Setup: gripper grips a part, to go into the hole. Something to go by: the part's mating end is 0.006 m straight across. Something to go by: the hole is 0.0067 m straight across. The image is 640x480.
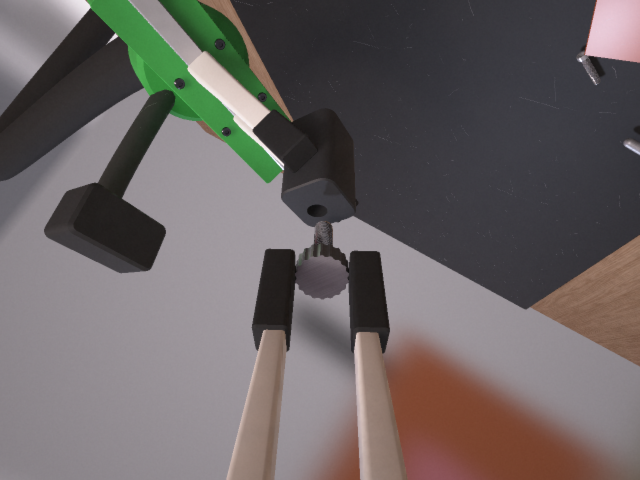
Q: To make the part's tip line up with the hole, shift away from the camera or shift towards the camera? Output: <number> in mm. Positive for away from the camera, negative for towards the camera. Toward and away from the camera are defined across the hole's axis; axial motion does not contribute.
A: -3.4
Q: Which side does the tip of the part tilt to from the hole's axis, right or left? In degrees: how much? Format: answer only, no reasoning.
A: right, 1°
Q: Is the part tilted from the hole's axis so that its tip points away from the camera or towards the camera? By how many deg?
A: away, 26°
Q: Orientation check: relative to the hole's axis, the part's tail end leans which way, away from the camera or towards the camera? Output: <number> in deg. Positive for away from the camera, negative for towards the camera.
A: -26
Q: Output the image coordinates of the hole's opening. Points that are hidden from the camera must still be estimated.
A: [317, 211]
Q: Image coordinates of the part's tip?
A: [323, 228]
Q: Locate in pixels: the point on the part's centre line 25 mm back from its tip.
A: [322, 274]
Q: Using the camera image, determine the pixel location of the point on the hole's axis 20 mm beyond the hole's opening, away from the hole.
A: [315, 265]
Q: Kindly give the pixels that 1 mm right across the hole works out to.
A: 3.1
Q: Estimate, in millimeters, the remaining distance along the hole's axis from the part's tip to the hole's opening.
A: 4.3 mm
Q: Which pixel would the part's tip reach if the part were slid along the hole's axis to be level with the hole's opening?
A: [324, 217]
